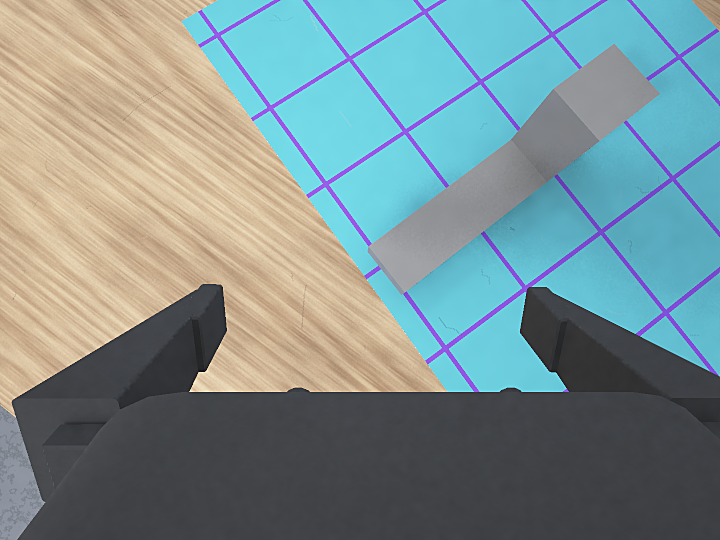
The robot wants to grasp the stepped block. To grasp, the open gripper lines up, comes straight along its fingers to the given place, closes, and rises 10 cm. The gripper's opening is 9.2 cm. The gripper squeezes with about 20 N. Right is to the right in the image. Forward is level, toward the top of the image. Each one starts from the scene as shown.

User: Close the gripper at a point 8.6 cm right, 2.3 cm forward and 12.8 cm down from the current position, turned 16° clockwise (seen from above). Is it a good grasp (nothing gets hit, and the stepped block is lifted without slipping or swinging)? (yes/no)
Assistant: no

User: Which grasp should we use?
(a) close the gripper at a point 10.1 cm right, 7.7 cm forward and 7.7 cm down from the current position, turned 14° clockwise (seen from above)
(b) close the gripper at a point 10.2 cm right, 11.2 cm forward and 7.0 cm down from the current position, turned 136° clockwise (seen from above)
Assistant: (b)

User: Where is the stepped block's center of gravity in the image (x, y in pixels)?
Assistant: [528, 159]

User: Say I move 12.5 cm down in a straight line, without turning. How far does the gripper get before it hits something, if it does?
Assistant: About 11.2 cm
